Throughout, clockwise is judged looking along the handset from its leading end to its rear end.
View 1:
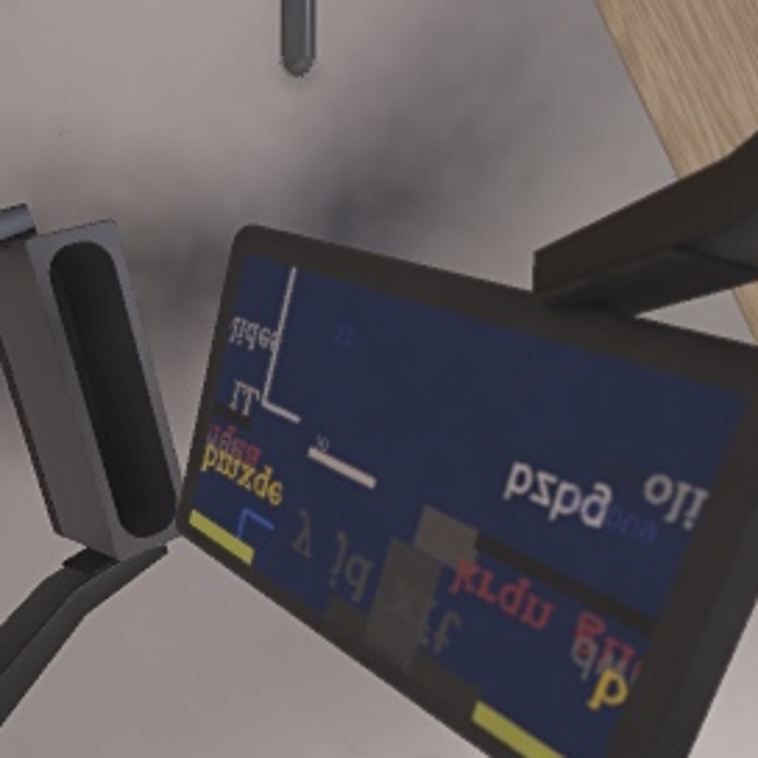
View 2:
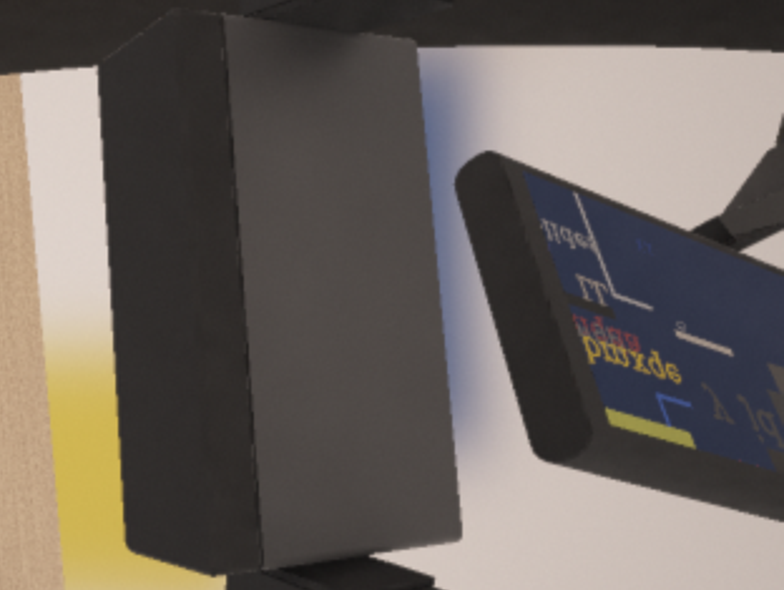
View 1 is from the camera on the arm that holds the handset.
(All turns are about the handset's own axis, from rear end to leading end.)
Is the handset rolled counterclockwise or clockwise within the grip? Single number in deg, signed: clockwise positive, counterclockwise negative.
2
